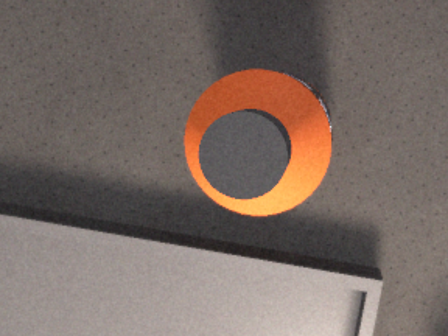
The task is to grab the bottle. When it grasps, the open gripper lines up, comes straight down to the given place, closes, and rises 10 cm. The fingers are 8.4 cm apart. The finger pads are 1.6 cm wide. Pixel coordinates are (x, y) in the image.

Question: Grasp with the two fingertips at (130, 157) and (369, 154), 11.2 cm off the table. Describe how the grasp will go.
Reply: It's held firmly, and lifts cleanly.
